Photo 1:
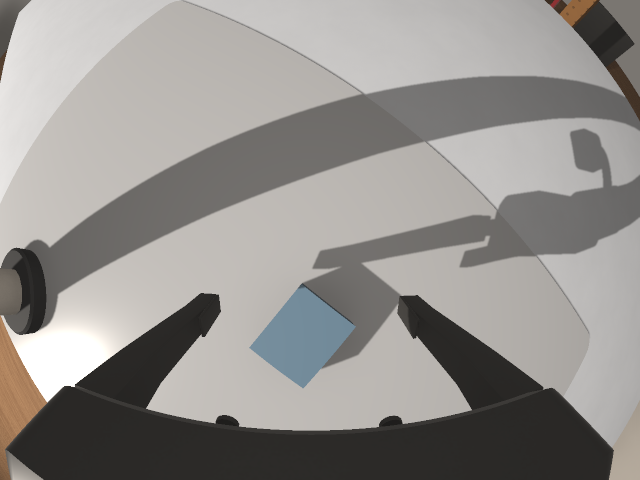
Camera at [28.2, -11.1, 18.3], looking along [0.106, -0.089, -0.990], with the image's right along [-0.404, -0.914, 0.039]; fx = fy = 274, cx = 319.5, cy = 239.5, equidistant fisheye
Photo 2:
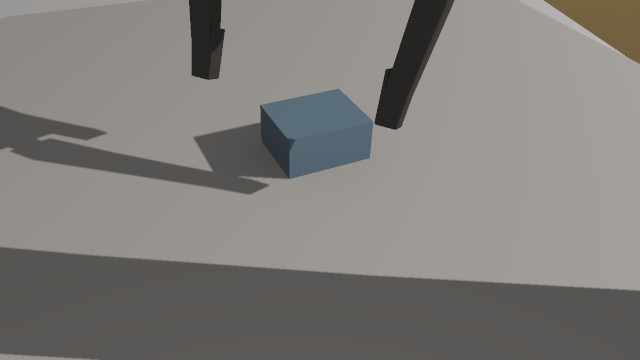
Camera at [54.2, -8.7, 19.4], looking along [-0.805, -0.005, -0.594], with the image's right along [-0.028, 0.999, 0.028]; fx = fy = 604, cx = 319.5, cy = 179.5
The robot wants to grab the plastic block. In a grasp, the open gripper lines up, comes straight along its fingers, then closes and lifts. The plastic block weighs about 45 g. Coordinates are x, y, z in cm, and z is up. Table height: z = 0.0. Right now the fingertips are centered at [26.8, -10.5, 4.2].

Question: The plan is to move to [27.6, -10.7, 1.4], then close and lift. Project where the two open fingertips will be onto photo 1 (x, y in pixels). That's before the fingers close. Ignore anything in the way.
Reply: [232, 285] and [382, 287]

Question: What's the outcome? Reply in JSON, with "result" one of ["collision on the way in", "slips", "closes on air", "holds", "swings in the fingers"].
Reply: {"result": "slips"}
